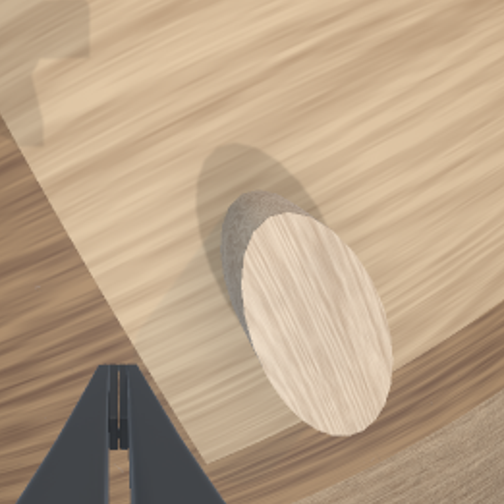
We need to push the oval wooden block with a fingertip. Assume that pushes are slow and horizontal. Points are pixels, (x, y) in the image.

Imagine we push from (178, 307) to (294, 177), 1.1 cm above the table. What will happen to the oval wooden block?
It slides, and turns clockwise by about 35° (seen from above).
